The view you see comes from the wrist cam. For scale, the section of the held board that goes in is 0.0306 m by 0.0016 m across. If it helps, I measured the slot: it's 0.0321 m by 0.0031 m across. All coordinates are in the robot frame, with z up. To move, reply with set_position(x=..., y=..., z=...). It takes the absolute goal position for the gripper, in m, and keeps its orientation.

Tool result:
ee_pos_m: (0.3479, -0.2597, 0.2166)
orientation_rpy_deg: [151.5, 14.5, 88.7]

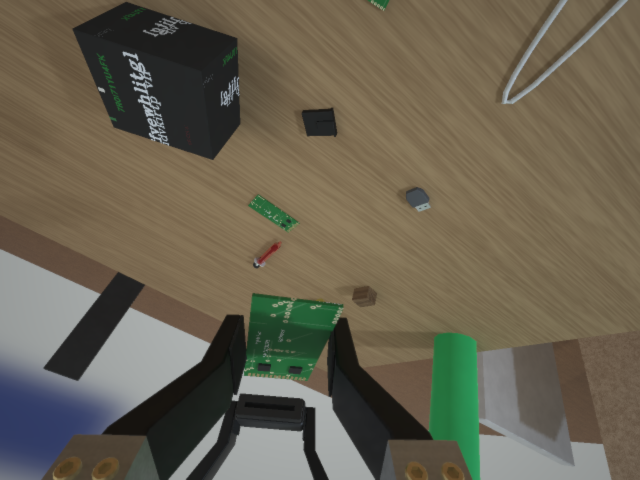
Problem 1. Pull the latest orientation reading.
[151.5, 14.5, 88.7]
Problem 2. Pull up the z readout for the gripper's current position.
0.2166
